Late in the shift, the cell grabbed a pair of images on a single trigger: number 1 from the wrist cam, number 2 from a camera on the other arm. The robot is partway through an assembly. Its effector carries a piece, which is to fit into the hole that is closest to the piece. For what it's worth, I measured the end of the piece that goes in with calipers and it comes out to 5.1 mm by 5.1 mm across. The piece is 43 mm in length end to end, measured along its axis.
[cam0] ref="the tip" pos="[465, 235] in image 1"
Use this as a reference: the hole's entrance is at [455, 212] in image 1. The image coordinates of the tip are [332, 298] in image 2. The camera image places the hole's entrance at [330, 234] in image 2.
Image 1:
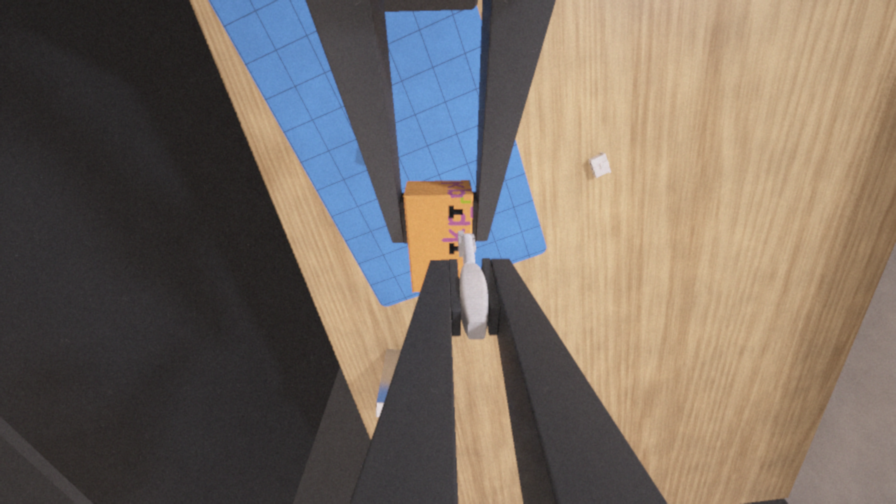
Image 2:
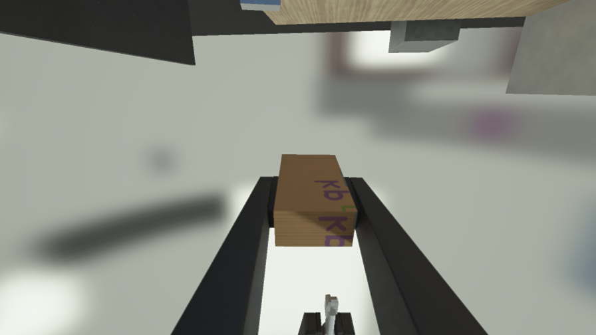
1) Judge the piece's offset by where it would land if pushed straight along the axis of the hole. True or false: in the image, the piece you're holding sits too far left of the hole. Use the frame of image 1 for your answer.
False
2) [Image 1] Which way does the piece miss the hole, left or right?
right
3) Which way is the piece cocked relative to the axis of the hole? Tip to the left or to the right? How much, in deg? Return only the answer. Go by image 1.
0°
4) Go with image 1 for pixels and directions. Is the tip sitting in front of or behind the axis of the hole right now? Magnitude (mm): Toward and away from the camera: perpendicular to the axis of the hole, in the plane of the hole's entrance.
in front, 5 mm
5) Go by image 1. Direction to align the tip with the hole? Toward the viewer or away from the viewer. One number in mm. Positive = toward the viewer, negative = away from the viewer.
-5
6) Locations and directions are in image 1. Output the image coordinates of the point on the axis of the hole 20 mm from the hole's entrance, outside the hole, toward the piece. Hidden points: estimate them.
[457, 237]
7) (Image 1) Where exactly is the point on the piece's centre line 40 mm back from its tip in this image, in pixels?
[475, 322]
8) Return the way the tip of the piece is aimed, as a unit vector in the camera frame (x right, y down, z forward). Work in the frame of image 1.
[-0.02, -0.54, 0.84]
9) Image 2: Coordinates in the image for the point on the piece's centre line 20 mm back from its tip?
[329, 327]
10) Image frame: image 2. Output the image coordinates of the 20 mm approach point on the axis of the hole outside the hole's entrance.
[326, 272]
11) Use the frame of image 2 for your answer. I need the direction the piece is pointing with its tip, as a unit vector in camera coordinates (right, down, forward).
[0.02, -0.90, -0.43]
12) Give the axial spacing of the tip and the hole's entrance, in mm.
28 mm
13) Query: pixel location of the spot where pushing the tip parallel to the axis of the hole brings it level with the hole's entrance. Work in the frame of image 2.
[338, 245]
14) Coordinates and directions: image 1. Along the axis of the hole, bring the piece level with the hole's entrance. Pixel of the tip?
[461, 199]
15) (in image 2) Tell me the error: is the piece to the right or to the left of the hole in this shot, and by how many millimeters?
To the right, 3 millimeters
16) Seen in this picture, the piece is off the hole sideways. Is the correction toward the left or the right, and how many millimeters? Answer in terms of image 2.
Toward the left, 3 mm
